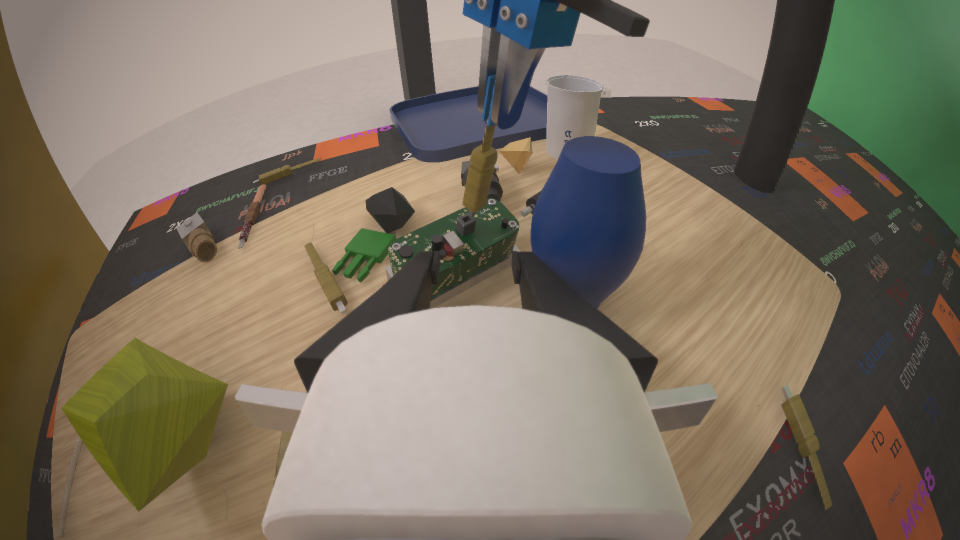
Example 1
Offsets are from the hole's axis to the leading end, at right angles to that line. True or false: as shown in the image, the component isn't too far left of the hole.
True
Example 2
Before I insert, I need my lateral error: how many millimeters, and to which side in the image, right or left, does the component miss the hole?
2.4 mm, right
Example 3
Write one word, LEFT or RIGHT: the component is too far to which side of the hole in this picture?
RIGHT
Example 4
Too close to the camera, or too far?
Too far.
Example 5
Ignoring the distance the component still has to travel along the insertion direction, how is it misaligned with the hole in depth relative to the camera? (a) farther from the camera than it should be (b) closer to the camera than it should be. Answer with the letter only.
a
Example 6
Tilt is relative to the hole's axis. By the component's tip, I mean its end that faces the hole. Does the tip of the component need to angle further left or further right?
Further right
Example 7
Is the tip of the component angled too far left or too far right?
Too far left
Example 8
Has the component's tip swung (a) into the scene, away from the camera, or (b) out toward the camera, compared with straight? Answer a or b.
b
